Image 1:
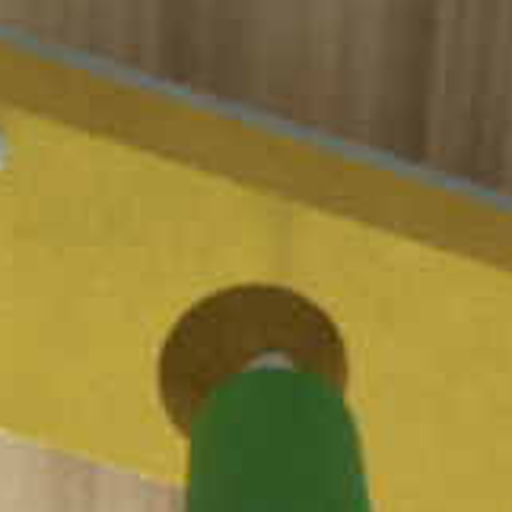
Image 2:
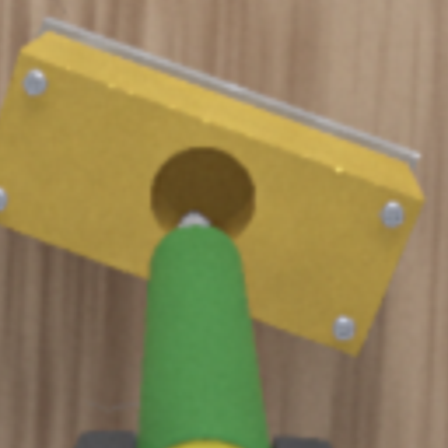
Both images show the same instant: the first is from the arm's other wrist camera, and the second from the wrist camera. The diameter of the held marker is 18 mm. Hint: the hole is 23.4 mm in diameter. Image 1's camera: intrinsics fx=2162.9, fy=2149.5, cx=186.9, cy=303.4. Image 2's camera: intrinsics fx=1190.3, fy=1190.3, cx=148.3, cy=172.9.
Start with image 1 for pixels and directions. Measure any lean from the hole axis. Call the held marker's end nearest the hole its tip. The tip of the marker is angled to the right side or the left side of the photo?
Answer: It is angled to the right side.
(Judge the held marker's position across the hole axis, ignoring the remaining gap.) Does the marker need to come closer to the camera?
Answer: No.
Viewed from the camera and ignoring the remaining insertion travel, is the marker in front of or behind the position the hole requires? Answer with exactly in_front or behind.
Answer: in_front
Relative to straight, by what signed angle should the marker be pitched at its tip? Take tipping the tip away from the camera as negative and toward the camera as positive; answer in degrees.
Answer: +3.1°
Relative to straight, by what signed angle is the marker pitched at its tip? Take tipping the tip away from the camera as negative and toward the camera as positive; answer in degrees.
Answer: -3.1°
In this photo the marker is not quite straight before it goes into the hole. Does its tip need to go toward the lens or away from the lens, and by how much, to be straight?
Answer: Toward the lens, 3.1°
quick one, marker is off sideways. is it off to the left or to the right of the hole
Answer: to the right
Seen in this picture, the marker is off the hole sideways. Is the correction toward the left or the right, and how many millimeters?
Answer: Toward the left, 2.6 mm
